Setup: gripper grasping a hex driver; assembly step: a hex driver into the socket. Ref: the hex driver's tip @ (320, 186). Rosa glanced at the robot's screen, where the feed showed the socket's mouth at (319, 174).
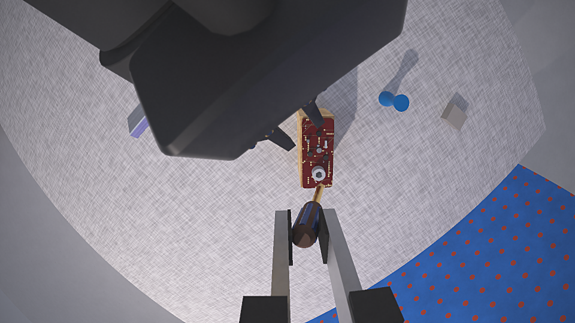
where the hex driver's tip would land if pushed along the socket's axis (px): (317, 175)
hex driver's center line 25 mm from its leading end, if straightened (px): (324, 197)

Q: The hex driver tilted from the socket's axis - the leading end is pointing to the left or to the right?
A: right

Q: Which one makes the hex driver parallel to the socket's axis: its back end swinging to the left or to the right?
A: right

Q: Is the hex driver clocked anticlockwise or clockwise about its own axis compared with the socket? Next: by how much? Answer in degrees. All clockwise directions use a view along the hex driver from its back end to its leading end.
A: Can't tell exactly from this view: probably between 35 degrees clockwise and 5 degrees anticlockwise. A closer look or another angle would help.
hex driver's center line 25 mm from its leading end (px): (318, 194)

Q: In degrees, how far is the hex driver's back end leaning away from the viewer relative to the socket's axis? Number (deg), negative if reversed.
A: -11

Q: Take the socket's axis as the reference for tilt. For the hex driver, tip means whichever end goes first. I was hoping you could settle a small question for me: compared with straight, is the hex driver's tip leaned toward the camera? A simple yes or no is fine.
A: No
